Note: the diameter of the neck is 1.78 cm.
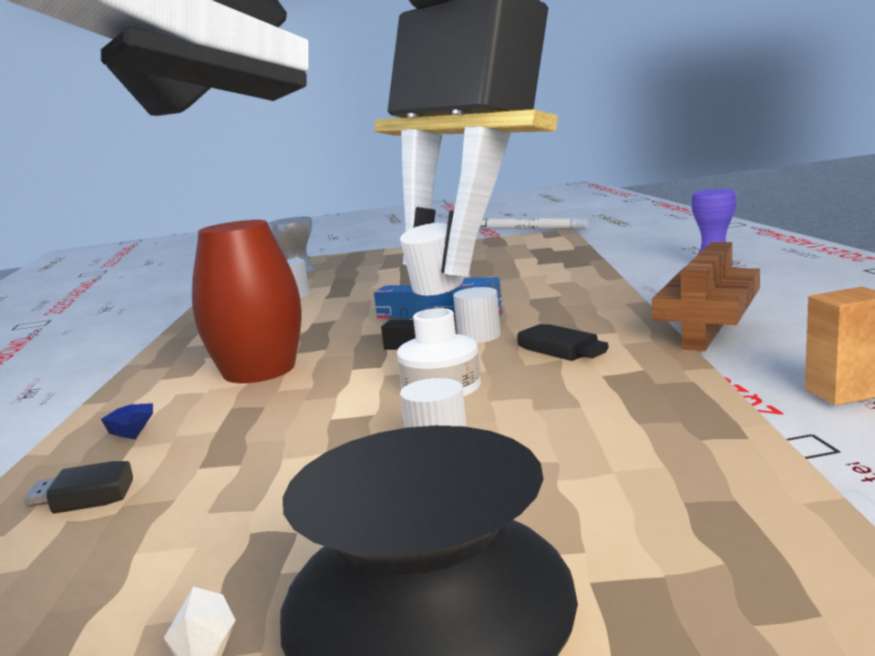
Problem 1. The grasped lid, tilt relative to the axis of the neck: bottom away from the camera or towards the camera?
away
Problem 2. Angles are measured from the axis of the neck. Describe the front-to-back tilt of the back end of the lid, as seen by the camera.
Leaning toward the camera
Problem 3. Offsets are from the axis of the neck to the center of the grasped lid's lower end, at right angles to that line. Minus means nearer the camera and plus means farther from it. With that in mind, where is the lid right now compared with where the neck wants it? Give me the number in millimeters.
+2.6 mm
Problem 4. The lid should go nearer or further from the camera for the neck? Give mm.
Nearer, 2.6 mm.
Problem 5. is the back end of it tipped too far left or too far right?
left
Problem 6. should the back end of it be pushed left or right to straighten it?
right
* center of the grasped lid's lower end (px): (437, 283)
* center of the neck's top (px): (433, 313)
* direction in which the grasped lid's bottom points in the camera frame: [0.21, 0.87, 0.44]
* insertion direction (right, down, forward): [0.11, 0.95, 0.29]
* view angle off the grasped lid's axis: 67°
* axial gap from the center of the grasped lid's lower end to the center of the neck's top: 12.9 mm
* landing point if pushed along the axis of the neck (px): (440, 311)
